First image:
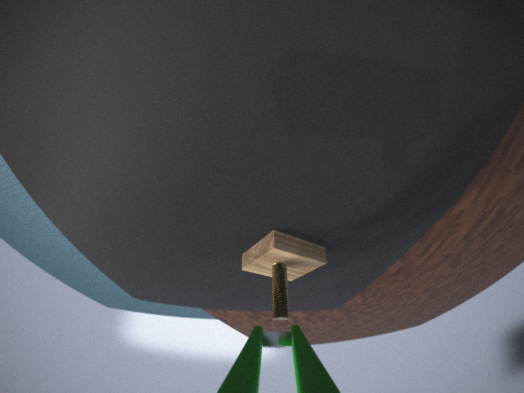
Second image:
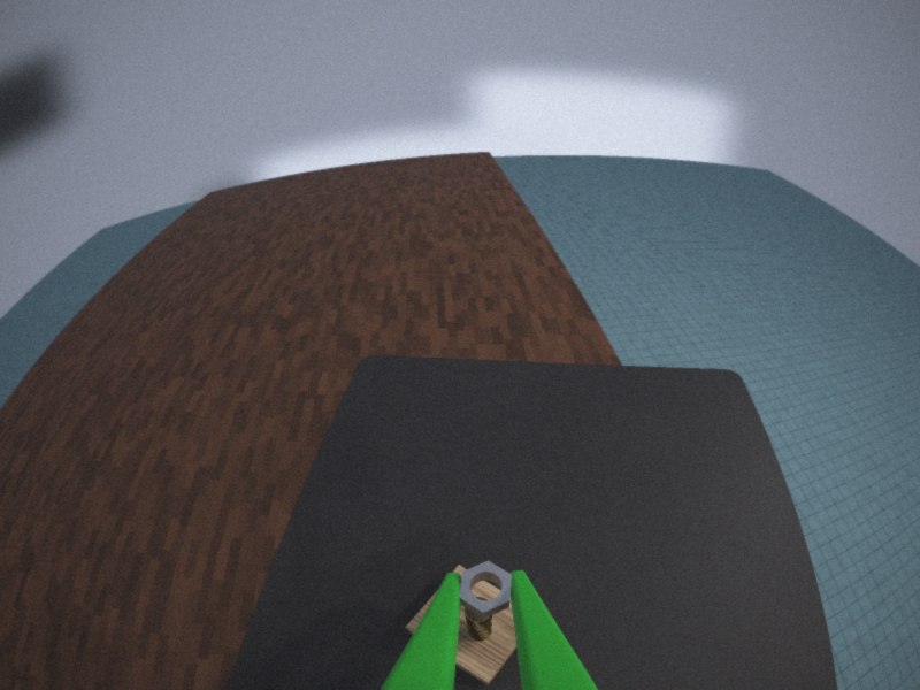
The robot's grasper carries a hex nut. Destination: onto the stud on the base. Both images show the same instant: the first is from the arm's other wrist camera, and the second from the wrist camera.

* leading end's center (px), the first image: (276, 333)
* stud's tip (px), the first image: (281, 318)
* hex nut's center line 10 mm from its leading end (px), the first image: (276, 346)
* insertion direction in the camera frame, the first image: [0.00, -0.77, 0.64]
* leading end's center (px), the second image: (485, 593)
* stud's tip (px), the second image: (478, 609)
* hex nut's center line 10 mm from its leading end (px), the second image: (485, 586)
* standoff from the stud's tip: 9.7 mm
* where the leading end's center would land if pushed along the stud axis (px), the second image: (485, 600)
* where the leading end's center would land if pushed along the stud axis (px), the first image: (276, 320)

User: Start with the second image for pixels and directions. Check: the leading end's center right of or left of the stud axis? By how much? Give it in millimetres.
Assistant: 3.3 mm right

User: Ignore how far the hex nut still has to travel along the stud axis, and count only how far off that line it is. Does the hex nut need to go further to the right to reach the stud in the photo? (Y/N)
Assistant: N

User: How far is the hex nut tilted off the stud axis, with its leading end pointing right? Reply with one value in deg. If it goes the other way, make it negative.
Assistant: 0

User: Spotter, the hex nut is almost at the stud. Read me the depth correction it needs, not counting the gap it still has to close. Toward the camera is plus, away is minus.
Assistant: +3.7 mm

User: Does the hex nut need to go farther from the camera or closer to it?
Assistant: Closer to the camera, by 3.7 mm.

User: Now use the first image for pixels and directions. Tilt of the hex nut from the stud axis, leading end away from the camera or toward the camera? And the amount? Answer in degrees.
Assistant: 0°
